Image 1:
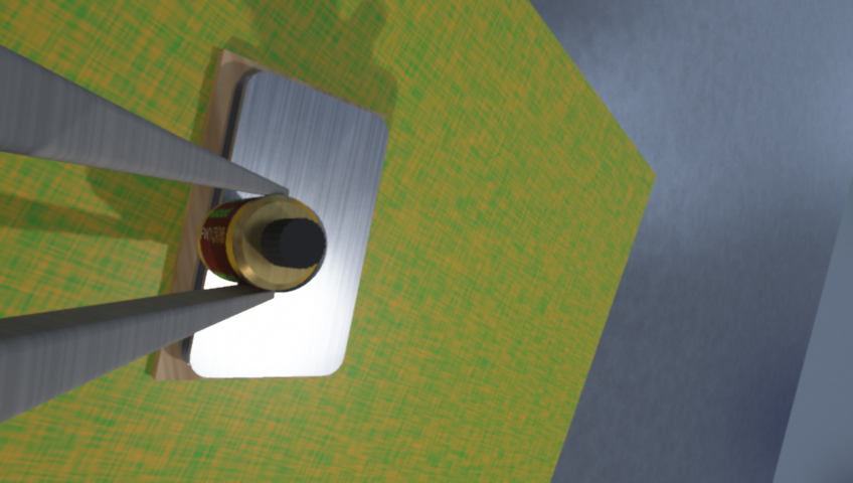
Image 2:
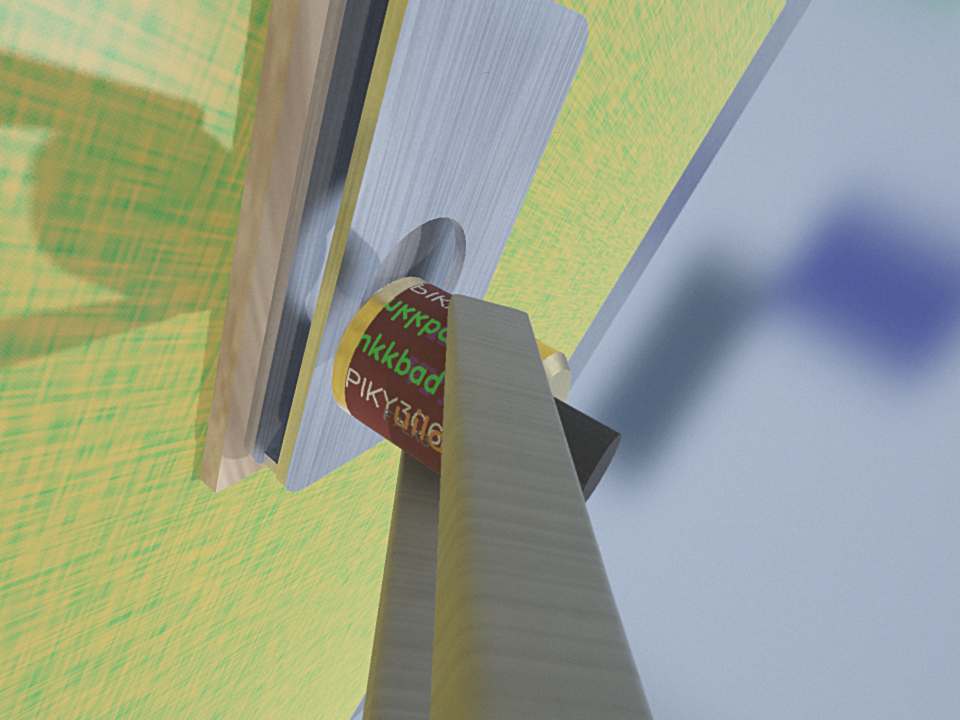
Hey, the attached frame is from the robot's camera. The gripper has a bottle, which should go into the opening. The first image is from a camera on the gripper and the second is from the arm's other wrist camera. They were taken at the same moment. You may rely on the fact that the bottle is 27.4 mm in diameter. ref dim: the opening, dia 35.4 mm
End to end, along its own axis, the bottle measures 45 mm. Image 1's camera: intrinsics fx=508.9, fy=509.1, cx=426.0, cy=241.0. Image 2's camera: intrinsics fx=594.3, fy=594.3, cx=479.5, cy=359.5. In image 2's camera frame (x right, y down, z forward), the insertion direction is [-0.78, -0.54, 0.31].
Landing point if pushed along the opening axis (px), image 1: (228, 238)
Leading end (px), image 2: (379, 341)
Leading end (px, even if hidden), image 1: (238, 241)

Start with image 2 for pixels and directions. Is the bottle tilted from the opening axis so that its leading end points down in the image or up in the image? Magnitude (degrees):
Down, 5°

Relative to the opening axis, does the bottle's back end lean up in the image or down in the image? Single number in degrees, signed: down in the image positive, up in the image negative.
-5
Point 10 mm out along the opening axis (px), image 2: (449, 316)
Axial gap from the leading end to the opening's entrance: 9.1 mm
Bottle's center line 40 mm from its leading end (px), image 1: (294, 243)

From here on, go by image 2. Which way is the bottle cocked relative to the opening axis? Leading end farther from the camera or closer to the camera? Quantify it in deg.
Farther, 4°

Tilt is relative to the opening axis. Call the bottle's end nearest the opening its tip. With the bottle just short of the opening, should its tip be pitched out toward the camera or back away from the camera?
Out toward the camera
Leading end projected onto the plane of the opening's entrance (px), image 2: (344, 316)
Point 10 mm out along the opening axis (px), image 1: (297, 250)
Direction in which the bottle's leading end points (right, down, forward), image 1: [-0.66, -0.01, 0.75]
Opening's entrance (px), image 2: (414, 292)
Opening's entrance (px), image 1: (285, 246)

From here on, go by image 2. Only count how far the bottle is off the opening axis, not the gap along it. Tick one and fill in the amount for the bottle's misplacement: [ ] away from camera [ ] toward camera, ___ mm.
Toward camera, 17.7 mm

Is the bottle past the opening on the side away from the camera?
No
